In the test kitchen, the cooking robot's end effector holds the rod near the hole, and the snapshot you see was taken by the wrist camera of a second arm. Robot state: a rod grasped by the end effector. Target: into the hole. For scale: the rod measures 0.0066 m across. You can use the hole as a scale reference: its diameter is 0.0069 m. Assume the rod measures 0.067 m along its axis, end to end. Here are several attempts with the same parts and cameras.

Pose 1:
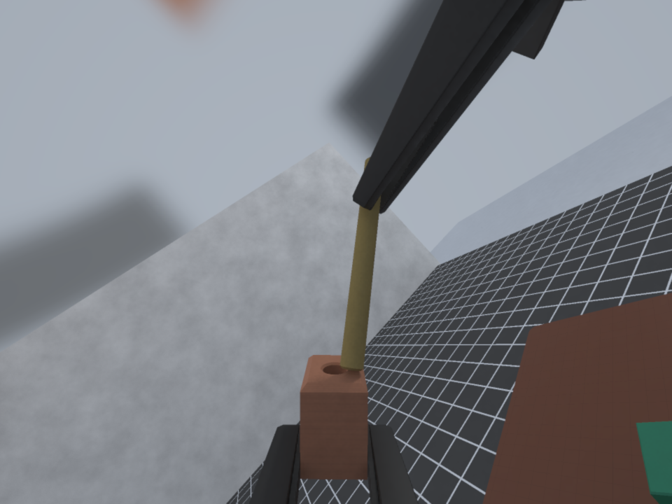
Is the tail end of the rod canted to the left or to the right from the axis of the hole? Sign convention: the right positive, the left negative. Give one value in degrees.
7

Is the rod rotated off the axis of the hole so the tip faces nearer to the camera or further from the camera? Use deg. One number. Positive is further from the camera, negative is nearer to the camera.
-19

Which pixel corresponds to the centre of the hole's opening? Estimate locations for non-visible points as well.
(334, 368)

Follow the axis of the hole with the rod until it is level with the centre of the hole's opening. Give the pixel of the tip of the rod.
(351, 373)

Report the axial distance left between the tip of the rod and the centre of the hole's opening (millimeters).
1.1 mm

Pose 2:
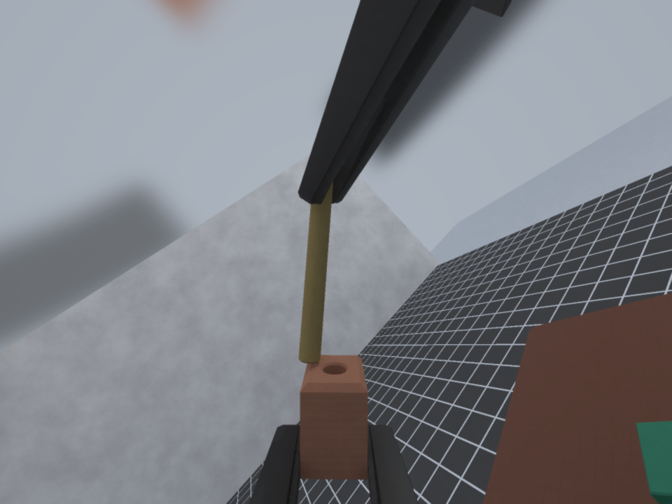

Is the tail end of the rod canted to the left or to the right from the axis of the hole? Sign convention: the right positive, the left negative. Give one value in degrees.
4

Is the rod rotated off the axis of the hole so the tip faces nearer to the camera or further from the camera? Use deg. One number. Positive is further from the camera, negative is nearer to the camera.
-8

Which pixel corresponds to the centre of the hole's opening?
(334, 368)

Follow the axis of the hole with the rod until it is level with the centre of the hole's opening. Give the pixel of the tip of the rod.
(309, 362)

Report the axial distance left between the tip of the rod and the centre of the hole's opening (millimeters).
0.6 mm

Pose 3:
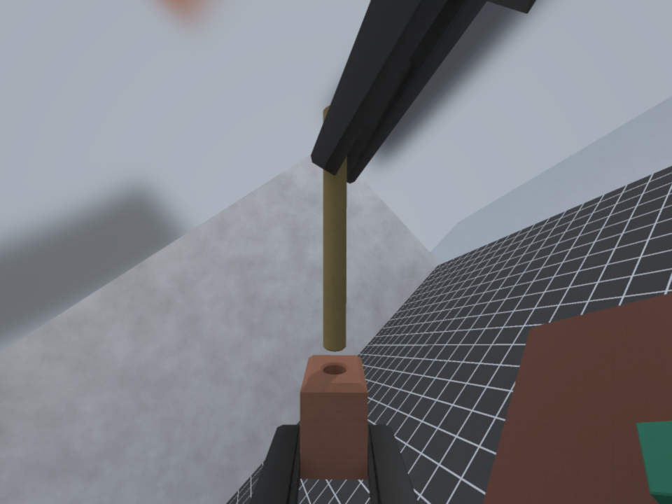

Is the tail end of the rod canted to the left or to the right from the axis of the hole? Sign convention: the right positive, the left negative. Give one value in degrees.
0

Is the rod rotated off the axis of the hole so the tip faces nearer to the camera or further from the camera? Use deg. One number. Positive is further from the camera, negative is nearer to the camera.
0

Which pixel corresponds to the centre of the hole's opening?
(334, 368)

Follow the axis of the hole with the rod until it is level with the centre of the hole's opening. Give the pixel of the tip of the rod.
(334, 368)

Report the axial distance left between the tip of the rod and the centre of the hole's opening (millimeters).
5.9 mm

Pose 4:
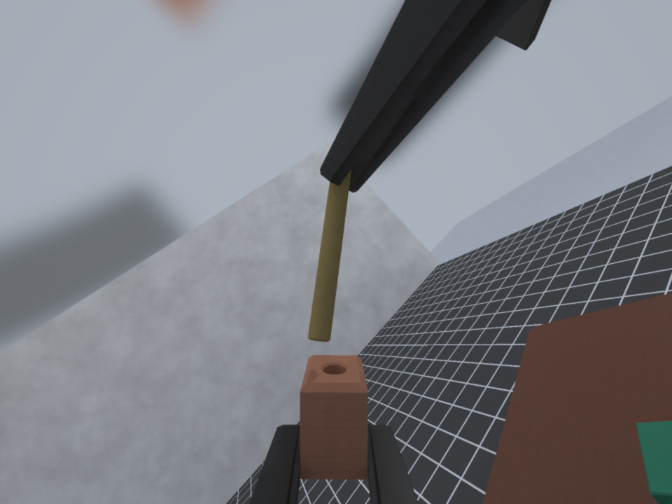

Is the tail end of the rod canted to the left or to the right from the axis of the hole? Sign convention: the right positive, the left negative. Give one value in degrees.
7

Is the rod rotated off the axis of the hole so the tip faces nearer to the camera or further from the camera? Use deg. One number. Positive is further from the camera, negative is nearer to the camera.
-15

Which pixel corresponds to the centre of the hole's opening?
(334, 368)

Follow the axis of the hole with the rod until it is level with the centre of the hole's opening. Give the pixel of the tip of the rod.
(318, 367)

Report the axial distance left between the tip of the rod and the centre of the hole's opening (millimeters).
7.9 mm

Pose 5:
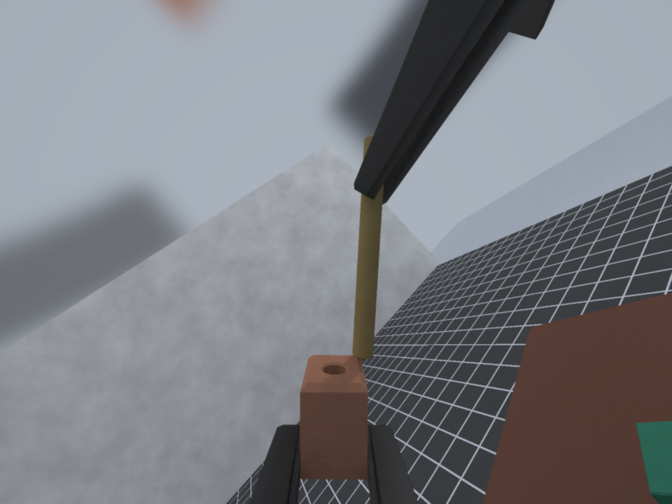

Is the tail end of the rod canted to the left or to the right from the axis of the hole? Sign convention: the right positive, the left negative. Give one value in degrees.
3

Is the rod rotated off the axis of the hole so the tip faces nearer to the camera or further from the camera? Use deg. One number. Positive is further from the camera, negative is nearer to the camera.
2

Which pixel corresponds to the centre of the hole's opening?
(334, 368)

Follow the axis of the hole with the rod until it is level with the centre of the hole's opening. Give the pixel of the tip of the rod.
(362, 356)

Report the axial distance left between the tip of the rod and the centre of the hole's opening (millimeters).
0.3 mm
